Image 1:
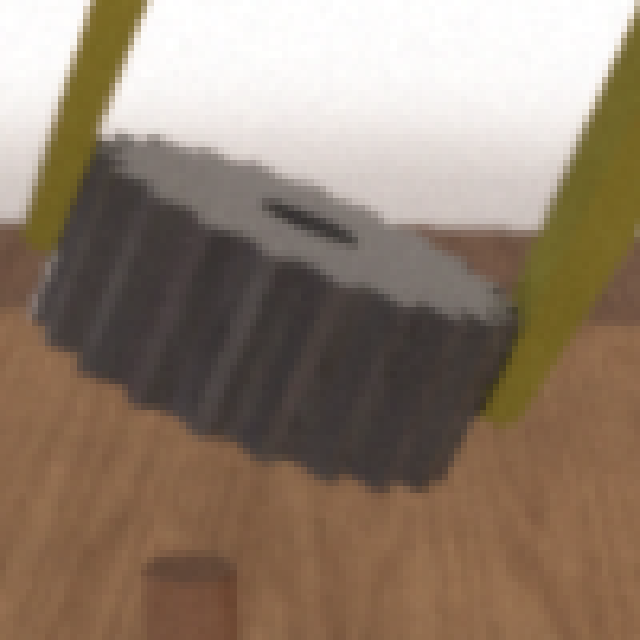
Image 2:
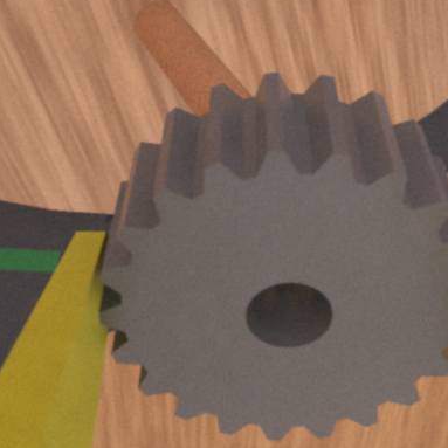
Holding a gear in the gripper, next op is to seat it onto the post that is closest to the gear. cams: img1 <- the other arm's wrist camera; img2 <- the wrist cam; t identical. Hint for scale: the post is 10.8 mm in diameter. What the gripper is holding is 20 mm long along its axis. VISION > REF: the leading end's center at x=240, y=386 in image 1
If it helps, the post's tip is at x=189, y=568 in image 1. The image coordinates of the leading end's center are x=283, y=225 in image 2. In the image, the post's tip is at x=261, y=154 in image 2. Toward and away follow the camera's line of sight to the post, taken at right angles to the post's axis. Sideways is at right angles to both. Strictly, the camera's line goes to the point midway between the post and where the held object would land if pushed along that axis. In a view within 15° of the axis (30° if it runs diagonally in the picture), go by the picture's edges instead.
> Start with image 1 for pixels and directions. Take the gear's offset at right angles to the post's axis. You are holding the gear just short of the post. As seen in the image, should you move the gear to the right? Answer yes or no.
No
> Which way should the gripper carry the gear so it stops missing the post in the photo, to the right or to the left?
It should carry it to the left.
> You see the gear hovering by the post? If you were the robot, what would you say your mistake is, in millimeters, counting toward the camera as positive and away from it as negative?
+1.5 mm
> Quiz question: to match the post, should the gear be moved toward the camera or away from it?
Away from it
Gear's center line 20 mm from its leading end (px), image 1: x=309, y=226
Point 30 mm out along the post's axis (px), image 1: x=188, y=318
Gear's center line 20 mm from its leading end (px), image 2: x=289, y=314
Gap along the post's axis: 22.4 mm
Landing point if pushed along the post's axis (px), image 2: x=230, y=153
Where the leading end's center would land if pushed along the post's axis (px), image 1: x=239, y=572
